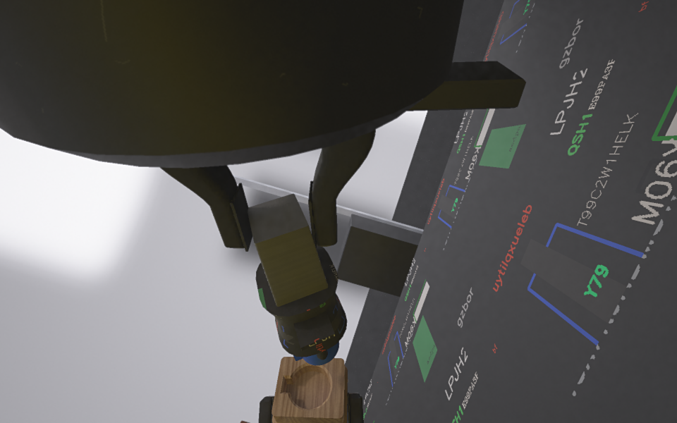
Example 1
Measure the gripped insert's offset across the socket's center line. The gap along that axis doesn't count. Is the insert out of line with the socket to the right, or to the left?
right

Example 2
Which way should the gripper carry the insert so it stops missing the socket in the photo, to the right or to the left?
It should carry it to the left.

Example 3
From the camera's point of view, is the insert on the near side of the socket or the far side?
The far side.

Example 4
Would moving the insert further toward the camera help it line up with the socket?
Yes

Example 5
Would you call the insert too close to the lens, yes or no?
No

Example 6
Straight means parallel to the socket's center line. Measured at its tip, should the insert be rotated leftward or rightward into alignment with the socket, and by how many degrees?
Leftward, 6°

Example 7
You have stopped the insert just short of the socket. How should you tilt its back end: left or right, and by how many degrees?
Right, 6°

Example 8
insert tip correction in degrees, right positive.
-6

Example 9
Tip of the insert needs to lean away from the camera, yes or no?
Yes

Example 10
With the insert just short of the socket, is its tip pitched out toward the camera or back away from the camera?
Out toward the camera

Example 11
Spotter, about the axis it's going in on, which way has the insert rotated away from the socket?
Counterclockwise

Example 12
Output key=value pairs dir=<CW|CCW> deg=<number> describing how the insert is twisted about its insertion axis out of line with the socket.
dir=CCW deg=22
